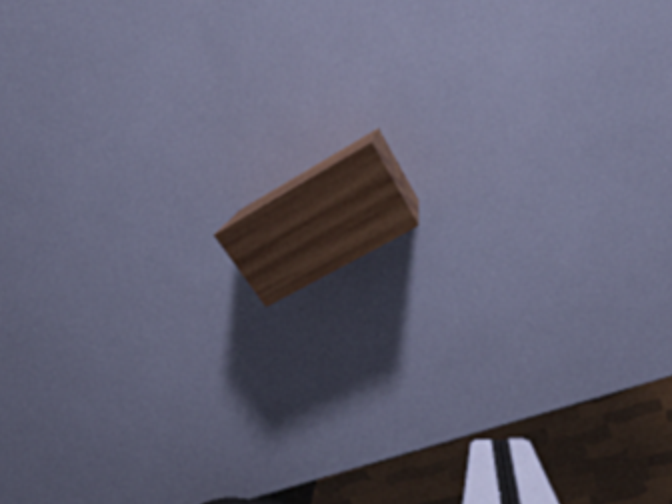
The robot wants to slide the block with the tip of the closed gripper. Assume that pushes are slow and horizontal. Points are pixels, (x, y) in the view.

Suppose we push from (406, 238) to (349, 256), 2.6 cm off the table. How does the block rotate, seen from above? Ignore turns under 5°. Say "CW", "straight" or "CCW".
straight
